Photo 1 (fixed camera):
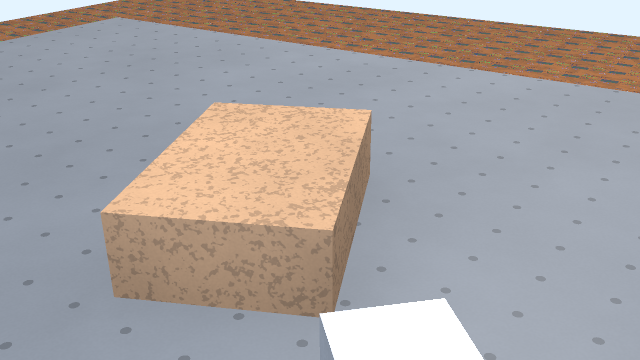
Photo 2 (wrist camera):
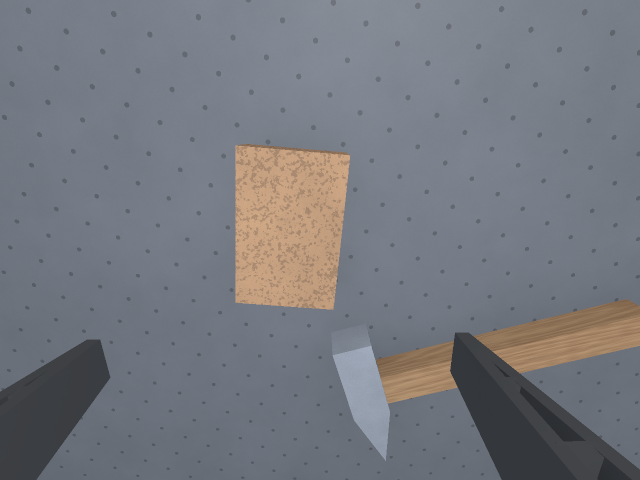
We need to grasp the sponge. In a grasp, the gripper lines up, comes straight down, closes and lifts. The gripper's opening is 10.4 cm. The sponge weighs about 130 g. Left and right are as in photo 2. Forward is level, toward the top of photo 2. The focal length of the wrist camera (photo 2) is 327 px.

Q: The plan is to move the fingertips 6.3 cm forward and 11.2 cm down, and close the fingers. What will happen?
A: A finger catches its edge, and pushes it aside.

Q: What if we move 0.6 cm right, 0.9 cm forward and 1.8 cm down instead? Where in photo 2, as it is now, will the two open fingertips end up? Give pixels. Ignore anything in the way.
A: (148, 304) and (452, 298)

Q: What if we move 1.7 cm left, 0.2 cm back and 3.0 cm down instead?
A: (109, 314) and (378, 308)

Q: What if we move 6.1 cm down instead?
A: (184, 274) and (402, 270)

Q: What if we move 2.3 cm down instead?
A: (143, 318) and (428, 312)

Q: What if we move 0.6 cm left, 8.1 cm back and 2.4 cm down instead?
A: (161, 476) and (394, 472)

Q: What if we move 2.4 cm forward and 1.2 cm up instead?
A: (54, 310) and (484, 301)

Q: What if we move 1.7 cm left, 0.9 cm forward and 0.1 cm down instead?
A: (42, 329) and (396, 323)

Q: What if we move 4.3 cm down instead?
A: (167, 292) and (413, 287)
